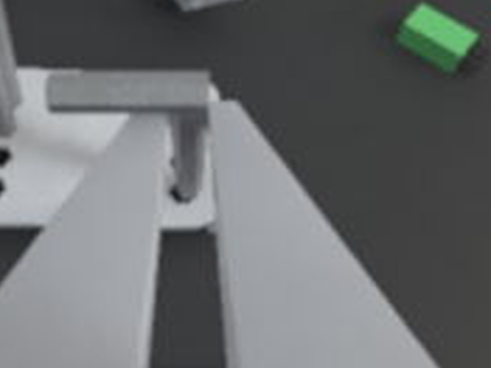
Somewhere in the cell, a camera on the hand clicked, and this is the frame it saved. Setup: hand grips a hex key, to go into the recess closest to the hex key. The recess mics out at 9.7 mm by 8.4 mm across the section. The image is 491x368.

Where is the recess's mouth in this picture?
(182, 192)
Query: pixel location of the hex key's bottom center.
(189, 187)
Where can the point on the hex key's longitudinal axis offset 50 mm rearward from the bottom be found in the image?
(188, 141)
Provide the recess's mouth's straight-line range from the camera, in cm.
21.9 cm
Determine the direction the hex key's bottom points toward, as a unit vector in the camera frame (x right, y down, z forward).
[-0.01, 0.43, 0.90]
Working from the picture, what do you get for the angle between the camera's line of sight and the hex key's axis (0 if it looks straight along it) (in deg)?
14°
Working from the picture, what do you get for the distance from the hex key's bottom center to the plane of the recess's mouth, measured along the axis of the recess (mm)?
2.4 mm
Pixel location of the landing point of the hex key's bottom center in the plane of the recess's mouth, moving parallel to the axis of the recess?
(189, 191)
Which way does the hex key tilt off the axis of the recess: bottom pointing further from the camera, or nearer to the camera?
further
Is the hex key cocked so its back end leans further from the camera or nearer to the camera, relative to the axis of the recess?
nearer
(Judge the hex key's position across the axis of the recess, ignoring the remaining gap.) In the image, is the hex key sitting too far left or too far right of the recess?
Right
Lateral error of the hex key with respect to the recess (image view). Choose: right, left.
Right
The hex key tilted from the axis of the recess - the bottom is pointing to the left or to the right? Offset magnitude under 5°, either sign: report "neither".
neither
